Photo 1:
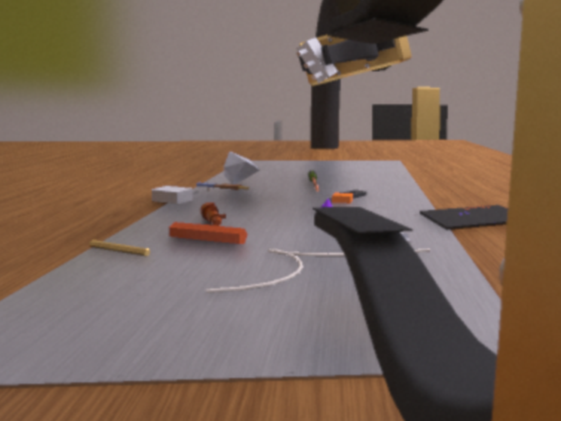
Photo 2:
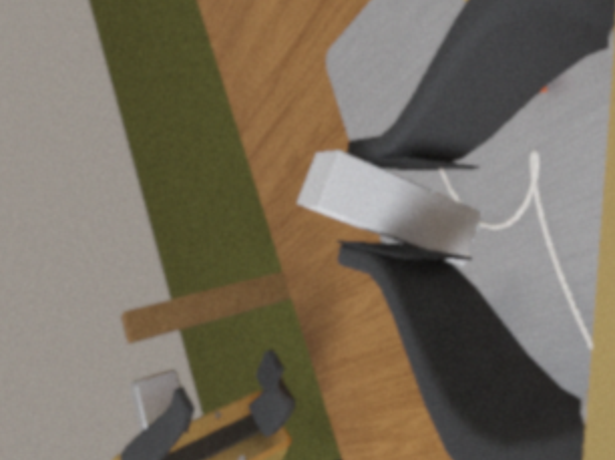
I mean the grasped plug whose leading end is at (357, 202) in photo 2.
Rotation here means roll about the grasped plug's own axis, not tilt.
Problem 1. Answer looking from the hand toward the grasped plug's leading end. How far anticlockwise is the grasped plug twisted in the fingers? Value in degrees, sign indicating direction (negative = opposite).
-17
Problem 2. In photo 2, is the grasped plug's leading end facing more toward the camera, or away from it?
away
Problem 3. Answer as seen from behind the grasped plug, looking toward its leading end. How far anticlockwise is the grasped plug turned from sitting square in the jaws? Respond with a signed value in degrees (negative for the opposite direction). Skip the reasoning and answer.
-17
